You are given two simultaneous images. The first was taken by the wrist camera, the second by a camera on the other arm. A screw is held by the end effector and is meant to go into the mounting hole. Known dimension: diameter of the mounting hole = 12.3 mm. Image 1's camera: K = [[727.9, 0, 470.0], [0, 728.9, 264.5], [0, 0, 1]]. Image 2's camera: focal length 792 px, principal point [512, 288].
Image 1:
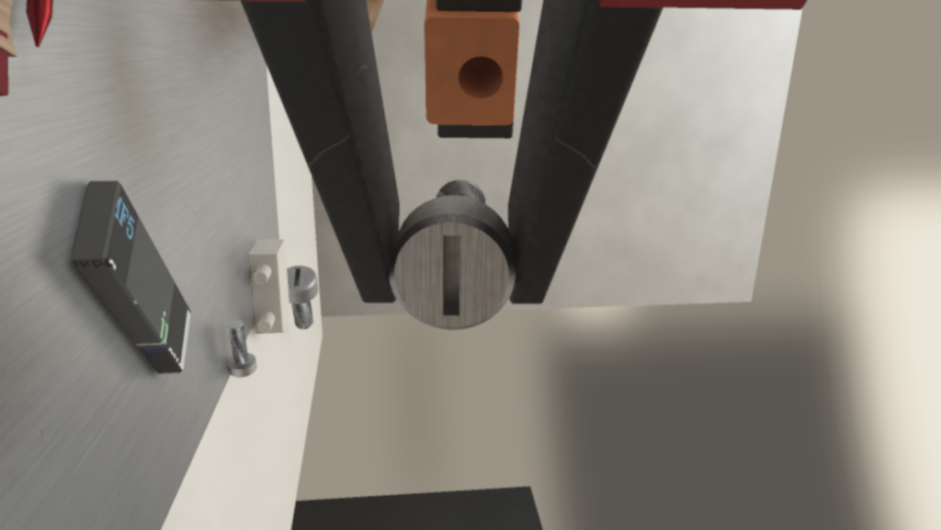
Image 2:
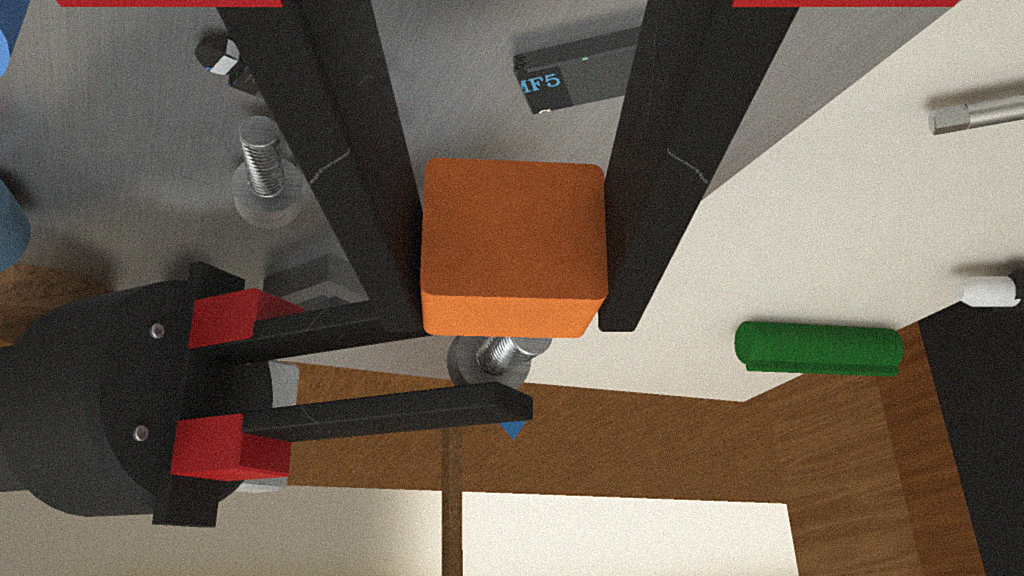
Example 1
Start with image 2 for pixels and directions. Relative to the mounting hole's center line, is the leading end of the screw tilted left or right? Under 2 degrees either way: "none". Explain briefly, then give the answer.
Leading end at [532, 332]
30 mm back along its center line: [494, 356]
If it were straight, that would be at [521, 361]
The difference has a component of 27.2 px left
At about 3.46 px/mm, that's 27.2 / 3.46 = 7.9 mm
Its back end leans asin(7.9 / 30) = 15° that way, so its leading end points right
Answer: Right
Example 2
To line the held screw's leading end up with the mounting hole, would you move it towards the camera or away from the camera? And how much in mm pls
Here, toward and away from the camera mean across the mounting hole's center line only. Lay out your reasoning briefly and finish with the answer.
Image 2: leading end at [532, 332], mounting hole at [511, 288]
Image 1: leading end at [460, 203], mounting hole at [480, 77]
Let g be the gap along the axis, d the offset away from image 2's camera, and s the offset to the right in image 2
s ≈ 7.4 mm
In image 2 it looks 9.6 mm out along the axis: 0.35 g - 0.94 d + 0.07 s = 9.6
In image 1 it looks 27.7 mm out along the axis: 0.41 g + 0.2 d + 0.89 s = 27.7
Solving: g = 47.6 mm, d = 8.1 mm
Answer: Towards, 8.1 mm
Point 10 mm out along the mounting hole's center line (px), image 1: [481, 93]
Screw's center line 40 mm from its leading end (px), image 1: [451, 273]
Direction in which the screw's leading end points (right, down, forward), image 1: [0.03, -0.39, 0.92]
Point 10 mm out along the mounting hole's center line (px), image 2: [507, 304]
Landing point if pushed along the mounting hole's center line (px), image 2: [558, 263]
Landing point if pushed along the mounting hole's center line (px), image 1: [460, 109]
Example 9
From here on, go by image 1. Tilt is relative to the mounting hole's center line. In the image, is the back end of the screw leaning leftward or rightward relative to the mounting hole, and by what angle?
Leftward, 2°
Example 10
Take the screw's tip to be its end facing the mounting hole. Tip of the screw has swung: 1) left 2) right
2
